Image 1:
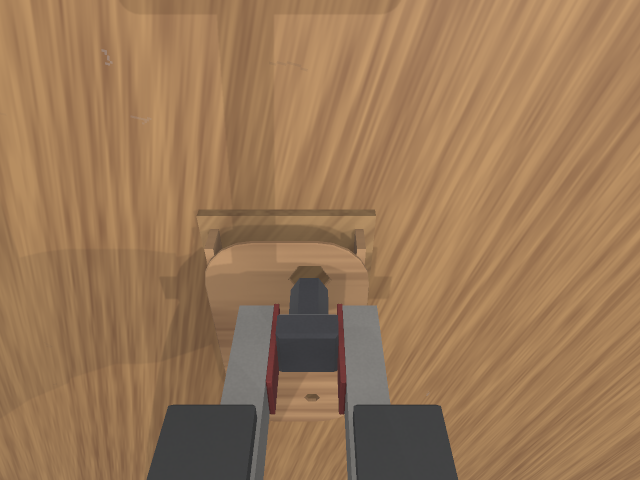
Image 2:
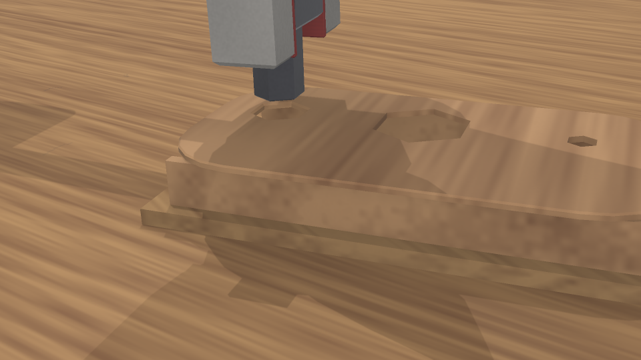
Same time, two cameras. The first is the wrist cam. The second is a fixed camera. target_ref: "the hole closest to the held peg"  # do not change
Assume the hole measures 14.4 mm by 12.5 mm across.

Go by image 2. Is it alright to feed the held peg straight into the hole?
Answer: Yes. It's lined up and straight, so slide it straight in.
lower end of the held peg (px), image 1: (309, 289)
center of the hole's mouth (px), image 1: (309, 280)
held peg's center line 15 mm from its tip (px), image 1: (308, 322)
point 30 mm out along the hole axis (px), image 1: (307, 350)
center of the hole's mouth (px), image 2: (280, 110)
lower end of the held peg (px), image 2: (279, 94)
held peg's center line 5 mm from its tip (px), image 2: (278, 75)
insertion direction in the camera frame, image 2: [0.02, 0.92, 0.40]
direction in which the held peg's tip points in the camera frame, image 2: [0.03, 0.92, 0.40]
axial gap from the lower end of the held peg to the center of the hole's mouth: 4 mm
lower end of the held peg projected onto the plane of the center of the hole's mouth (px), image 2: (280, 110)
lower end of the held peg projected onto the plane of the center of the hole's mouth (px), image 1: (309, 280)
